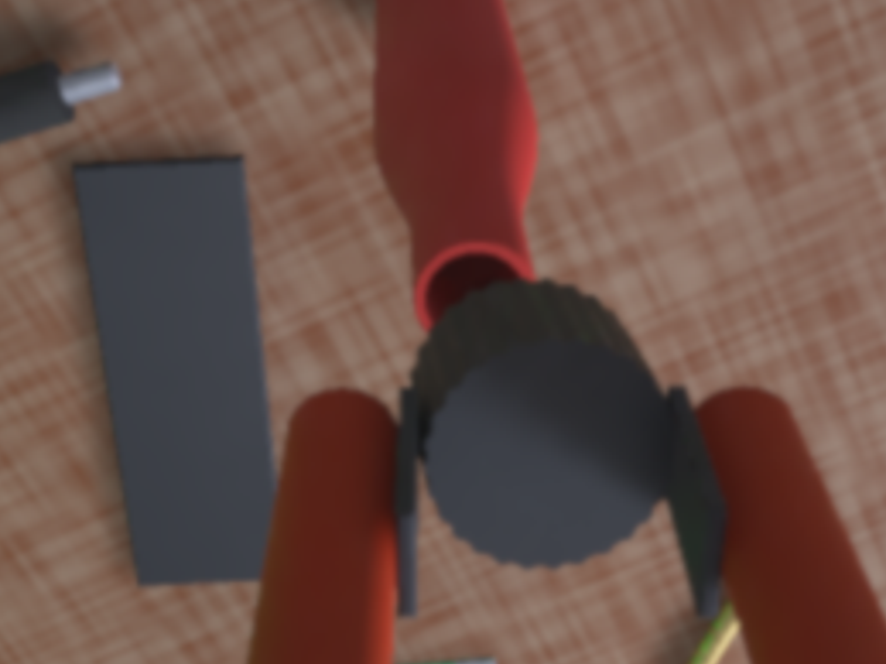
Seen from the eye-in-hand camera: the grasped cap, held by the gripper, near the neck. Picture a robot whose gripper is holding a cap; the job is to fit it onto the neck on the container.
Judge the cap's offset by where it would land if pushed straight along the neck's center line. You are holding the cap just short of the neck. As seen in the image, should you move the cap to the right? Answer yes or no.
No

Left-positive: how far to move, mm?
3.4 mm

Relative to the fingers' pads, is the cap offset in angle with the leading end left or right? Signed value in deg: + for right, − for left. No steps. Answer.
-6

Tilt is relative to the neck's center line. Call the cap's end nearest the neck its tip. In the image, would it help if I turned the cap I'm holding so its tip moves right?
Yes

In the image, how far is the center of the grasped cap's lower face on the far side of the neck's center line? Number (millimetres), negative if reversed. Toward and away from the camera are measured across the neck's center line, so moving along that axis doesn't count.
-4.3

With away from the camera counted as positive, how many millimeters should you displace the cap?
4.3 mm
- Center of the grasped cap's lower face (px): [524, 387]
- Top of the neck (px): [475, 299]
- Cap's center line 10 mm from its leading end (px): [544, 437]
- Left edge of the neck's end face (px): [413, 308]
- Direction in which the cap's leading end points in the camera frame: [-0.10, -0.41, 0.91]
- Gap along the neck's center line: 29.5 mm
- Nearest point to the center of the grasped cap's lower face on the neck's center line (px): [492, 436]
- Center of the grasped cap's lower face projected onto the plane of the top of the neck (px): [501, 256]
